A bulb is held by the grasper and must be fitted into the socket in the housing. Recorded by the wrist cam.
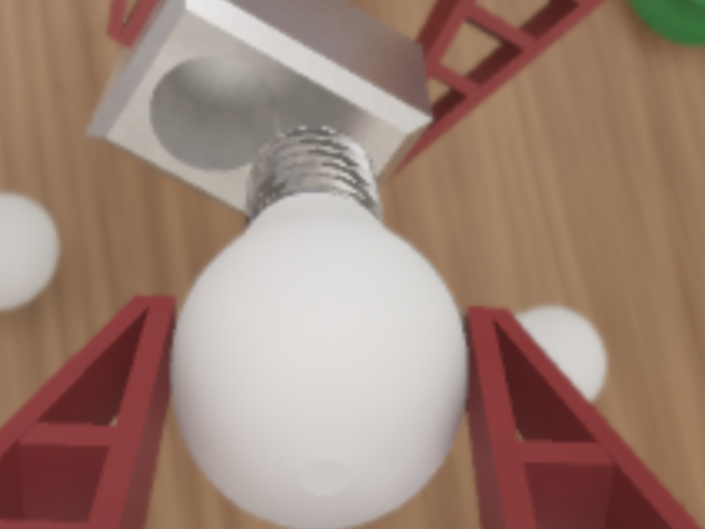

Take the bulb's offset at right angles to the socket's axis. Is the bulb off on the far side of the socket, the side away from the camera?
Yes
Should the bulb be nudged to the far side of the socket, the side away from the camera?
No
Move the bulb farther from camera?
No
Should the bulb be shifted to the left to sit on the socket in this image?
Yes
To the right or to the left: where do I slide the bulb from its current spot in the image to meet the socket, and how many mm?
To the left, 11.6 mm
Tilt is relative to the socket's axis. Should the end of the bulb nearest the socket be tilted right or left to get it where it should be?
right
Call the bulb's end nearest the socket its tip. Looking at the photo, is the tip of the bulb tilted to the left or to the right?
To the left.
